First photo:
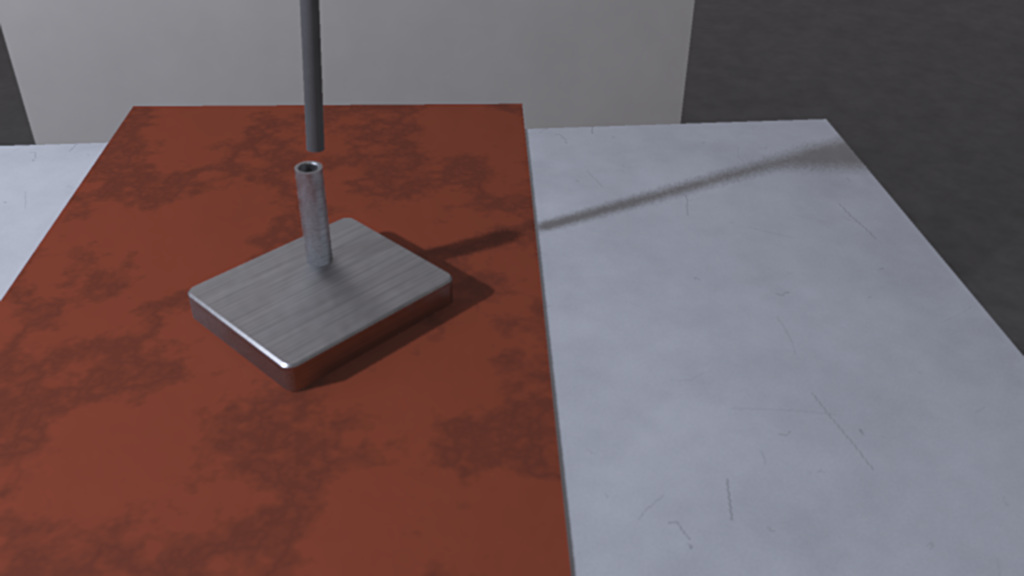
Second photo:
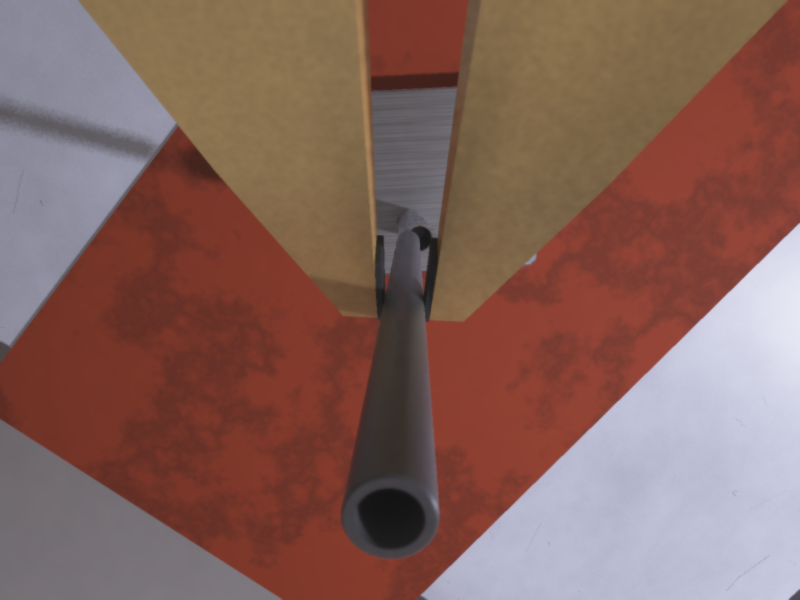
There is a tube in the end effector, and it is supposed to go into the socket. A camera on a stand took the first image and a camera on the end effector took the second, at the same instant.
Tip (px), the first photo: [315, 148]
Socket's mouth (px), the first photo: [308, 167]
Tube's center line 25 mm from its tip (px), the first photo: [313, 91]
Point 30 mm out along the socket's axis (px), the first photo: [300, 100]
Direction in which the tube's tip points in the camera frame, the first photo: [-0.06, 0.85, 0.52]
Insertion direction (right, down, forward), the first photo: [-0.01, 0.82, 0.57]
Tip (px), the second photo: [408, 242]
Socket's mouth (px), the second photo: [419, 238]
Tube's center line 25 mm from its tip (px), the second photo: [407, 255]
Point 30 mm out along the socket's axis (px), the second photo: [429, 253]
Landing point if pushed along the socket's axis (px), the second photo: [406, 239]
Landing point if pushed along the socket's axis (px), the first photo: [317, 163]
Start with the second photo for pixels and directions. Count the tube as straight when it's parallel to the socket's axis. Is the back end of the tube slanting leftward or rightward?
It slants leftward.
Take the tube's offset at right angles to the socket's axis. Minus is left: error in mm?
-4 mm
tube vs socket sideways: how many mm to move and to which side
4 mm, right
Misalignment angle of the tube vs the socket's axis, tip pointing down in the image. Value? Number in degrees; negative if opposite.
0
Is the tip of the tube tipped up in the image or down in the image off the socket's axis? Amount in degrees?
0°
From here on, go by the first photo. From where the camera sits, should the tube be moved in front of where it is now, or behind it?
in front
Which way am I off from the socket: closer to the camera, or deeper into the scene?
Deeper into the scene.
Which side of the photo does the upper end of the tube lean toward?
The right.
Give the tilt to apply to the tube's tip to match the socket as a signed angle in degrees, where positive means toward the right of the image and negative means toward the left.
+4°
